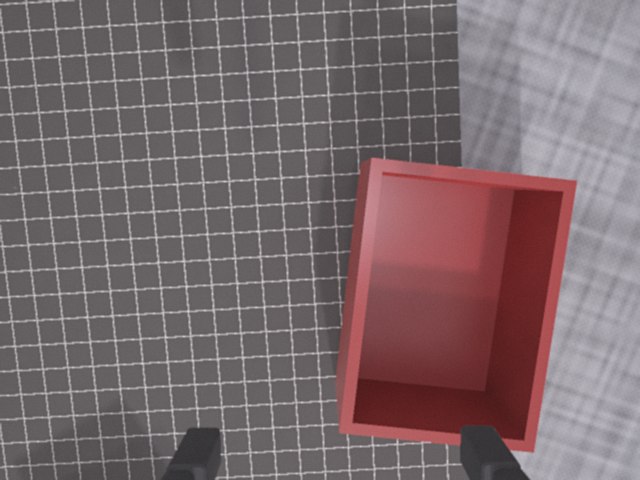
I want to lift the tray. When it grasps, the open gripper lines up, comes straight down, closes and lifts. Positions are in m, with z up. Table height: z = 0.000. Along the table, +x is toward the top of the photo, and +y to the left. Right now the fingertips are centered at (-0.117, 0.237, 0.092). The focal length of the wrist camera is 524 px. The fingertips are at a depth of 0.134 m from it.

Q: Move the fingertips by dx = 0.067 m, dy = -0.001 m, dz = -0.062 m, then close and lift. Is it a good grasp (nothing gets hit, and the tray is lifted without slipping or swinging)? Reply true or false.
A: false

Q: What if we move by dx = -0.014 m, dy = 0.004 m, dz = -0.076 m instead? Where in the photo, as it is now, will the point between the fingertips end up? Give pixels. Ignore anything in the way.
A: (323, 384)

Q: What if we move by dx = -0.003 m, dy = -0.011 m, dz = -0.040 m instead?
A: (368, 395)
